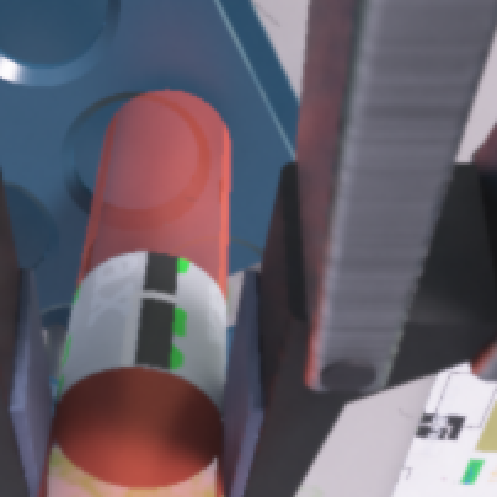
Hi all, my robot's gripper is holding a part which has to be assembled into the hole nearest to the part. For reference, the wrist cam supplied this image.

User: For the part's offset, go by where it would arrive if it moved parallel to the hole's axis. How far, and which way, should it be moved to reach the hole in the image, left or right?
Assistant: 5.3 mm left
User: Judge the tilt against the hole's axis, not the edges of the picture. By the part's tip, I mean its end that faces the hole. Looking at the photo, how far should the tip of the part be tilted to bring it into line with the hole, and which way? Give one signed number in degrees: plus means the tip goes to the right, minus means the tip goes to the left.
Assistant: -2°
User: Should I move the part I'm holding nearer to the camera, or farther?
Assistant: I should move it farther.
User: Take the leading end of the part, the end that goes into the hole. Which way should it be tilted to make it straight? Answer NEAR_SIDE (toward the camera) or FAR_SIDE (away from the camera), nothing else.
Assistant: FAR_SIDE
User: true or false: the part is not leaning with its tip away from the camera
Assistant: true
